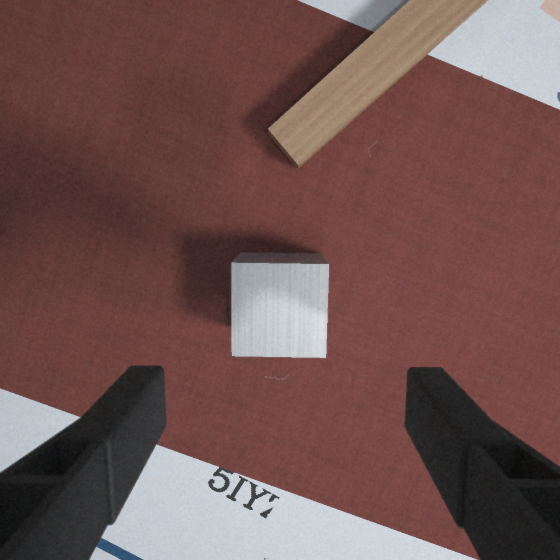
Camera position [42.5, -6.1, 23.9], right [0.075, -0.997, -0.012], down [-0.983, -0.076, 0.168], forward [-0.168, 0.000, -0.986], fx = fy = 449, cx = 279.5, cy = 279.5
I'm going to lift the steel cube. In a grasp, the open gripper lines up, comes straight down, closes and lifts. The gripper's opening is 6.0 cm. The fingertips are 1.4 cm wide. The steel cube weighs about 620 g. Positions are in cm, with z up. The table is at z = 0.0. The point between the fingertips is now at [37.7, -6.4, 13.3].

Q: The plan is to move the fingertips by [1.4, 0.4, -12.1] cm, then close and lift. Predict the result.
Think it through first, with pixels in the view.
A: Open fingertips: [220, 269] and [338, 270]
Their height above the table: 1.3 cm
Way in: clear.
The fingers overlap it by 3.0 cm from their tips.
Width at the pads: 4.2 cm
Once gripped, the pads press on it head-on.
Weight: about 620 g
Center of mass: [280, 300], 1.4 cm horizontally from the middle of where it's gripped
The pads can hold that.
Answer: It's held firmly, and lifts cleanly.

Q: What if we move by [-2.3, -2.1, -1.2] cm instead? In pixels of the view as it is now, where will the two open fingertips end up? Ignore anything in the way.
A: [249, 459] and [459, 460]

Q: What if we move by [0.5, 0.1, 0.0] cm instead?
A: [163, 376] and [404, 378]
